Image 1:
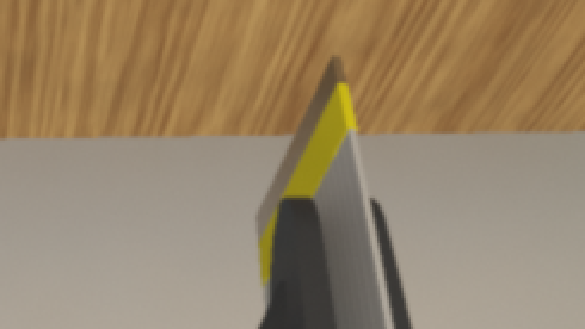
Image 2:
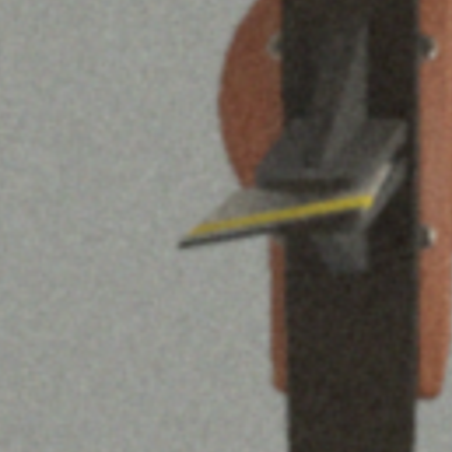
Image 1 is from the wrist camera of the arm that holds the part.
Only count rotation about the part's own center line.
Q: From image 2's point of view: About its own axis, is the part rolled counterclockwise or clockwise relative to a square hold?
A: Counterclockwise

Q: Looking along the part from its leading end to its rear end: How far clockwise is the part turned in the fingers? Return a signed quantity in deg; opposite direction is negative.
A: -12

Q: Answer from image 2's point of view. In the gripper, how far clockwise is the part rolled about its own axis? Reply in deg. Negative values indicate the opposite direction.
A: -12
